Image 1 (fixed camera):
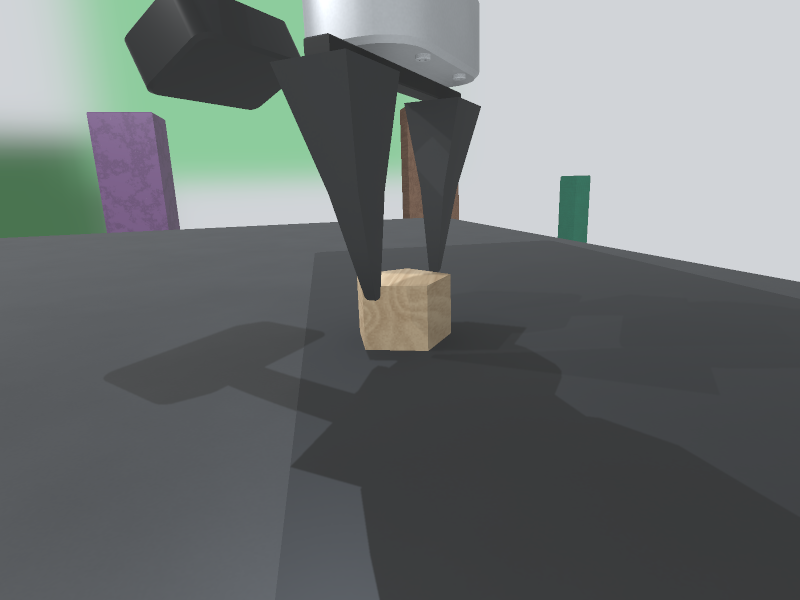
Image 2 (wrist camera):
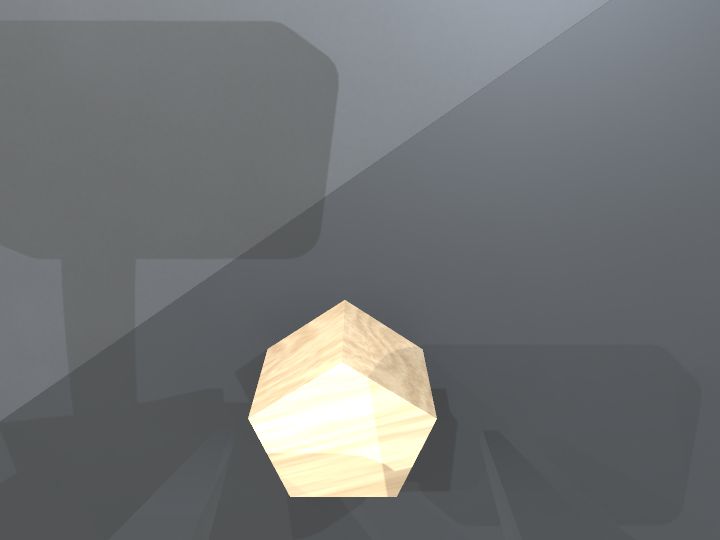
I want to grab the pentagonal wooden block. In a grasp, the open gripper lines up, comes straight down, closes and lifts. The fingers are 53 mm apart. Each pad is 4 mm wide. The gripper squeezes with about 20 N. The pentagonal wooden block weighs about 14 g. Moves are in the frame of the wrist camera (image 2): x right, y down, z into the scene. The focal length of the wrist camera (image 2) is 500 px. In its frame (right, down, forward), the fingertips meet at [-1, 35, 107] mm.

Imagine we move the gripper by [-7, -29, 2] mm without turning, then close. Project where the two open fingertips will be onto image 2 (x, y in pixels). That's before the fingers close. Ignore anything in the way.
[203, 301] and [446, 301]

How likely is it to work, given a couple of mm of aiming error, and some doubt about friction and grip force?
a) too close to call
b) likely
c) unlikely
c

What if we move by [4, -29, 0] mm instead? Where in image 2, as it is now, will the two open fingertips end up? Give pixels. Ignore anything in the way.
[250, 301] and [498, 301]

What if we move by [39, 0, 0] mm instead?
[416, 436] and [663, 435]

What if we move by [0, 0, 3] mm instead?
[236, 431] and [477, 431]

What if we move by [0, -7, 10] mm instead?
[243, 390] and [470, 389]

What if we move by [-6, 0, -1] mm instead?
[203, 437] and [452, 437]
